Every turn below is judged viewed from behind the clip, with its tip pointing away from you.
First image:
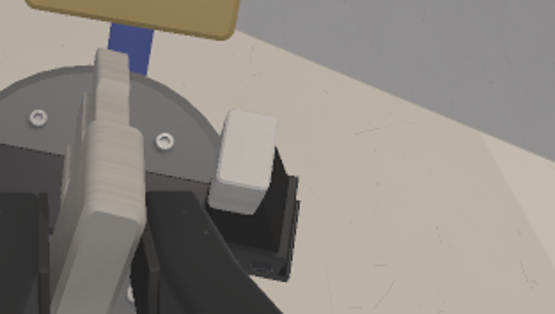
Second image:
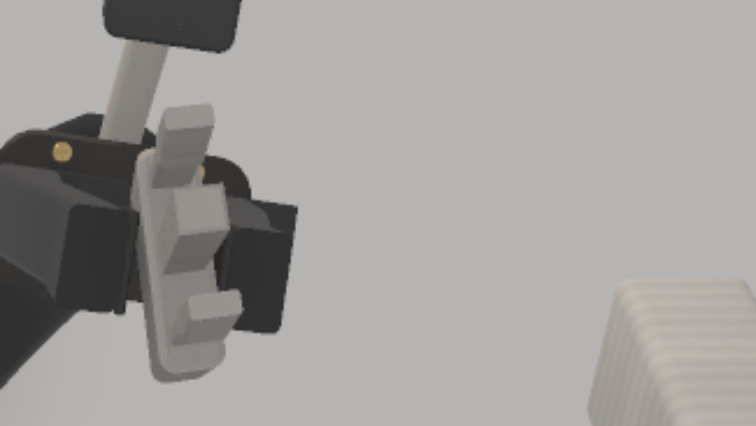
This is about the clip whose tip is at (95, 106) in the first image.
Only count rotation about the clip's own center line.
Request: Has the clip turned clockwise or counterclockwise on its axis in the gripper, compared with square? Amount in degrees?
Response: 14.4° clockwise
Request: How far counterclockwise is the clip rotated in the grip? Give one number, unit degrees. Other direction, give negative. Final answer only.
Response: -14.4
